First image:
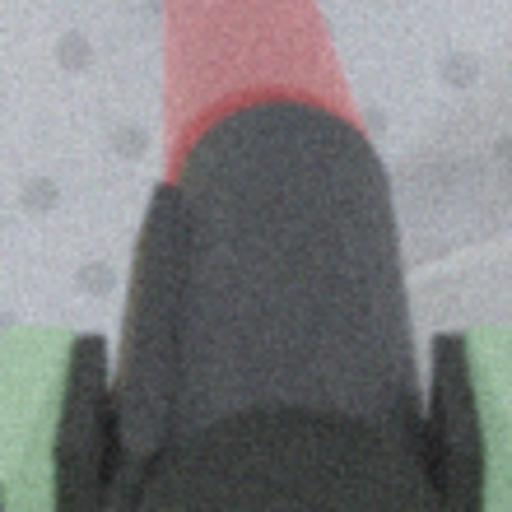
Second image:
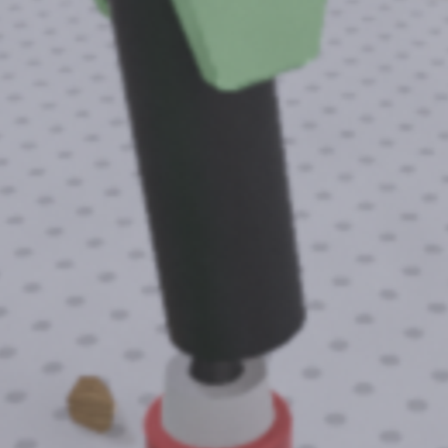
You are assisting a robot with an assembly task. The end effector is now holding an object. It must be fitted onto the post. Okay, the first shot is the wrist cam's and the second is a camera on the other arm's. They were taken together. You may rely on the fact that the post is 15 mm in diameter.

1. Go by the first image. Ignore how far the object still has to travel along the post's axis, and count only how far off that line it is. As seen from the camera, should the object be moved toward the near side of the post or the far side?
far

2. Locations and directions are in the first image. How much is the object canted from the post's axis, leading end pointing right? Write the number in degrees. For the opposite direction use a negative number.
4

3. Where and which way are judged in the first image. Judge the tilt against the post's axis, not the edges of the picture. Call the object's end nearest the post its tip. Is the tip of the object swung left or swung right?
It's swung right.

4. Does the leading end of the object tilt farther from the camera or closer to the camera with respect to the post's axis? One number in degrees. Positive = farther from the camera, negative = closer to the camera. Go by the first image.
-5

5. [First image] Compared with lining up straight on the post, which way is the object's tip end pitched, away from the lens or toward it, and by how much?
Toward the lens, 5°
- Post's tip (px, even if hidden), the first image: (279, 233)
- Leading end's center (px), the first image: (282, 202)
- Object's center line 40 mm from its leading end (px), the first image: (286, 443)
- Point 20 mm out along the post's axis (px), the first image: (294, 317)
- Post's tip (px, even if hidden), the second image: (215, 338)
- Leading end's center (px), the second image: (237, 324)
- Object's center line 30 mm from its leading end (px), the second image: (204, 114)
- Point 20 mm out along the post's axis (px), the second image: (210, 201)
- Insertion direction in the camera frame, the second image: [0.00, 0.89, 0.46]
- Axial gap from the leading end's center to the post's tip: 1 mm
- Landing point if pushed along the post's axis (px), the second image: (237, 332)
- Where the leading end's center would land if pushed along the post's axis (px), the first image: (281, 197)

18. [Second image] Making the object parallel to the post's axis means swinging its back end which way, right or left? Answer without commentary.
Right

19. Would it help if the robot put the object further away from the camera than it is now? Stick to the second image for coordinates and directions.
No

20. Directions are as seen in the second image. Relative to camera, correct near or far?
Near
